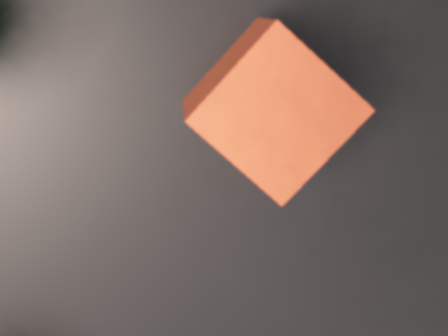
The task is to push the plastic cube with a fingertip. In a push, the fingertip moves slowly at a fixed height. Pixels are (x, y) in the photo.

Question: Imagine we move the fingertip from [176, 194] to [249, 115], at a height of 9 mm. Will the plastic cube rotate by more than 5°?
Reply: No
